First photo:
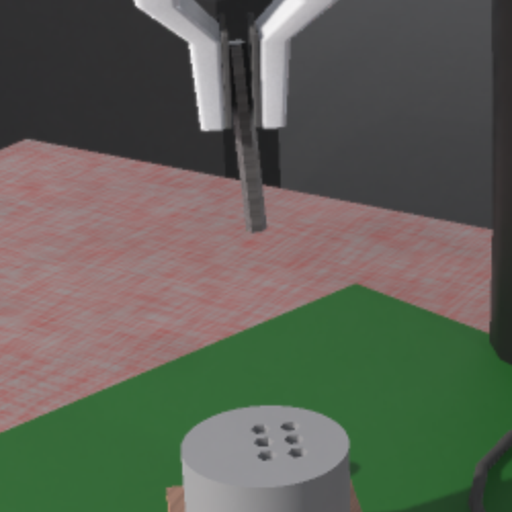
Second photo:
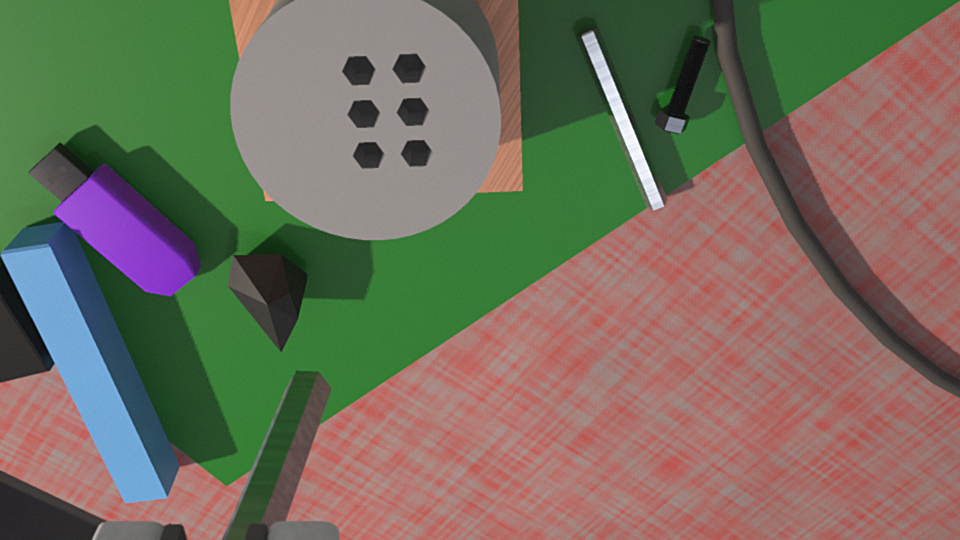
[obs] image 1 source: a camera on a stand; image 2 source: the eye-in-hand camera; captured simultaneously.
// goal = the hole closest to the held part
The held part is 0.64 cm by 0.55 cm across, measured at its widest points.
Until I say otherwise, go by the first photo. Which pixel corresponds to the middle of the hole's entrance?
[267, 455]
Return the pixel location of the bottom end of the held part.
[256, 230]
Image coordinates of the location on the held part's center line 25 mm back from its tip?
[247, 149]
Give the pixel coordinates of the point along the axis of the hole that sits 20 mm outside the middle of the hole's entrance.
[264, 401]
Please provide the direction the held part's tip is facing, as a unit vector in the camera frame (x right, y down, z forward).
[0.07, 0.88, 0.46]
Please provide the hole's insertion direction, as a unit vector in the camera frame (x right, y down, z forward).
[0.01, 0.86, 0.50]
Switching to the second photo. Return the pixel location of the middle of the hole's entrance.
[368, 155]
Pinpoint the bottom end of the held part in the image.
[309, 386]
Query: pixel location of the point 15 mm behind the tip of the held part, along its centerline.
[283, 455]
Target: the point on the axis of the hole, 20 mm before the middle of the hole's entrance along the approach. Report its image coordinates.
[358, 197]
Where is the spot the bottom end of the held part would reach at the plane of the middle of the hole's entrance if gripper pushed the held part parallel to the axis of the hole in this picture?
[368, 155]
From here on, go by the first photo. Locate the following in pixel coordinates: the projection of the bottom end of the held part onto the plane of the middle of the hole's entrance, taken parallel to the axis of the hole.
[267, 455]
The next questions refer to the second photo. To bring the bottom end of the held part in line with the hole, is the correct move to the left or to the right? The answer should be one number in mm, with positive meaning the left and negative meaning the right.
0
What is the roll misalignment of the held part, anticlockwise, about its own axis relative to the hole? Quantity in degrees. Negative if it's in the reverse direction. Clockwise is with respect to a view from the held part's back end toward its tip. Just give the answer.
-3
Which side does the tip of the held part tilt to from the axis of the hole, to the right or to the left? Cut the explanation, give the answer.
right
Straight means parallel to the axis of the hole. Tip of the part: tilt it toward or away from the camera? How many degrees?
Toward, 2°
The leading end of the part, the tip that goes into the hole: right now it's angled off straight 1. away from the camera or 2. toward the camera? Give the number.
1
